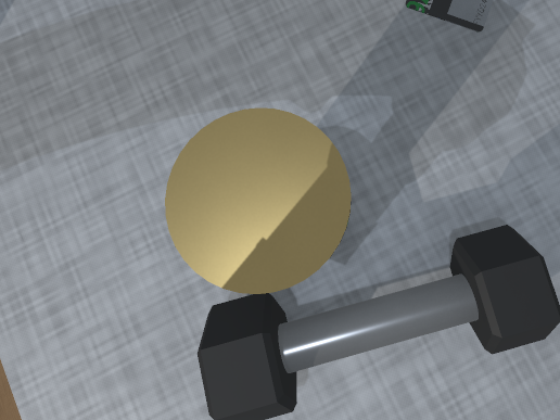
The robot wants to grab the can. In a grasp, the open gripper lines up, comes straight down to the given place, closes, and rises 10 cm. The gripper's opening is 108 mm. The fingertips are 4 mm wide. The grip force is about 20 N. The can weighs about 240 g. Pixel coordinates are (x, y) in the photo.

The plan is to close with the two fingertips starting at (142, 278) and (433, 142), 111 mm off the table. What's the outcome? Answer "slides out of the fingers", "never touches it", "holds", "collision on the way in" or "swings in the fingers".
holds
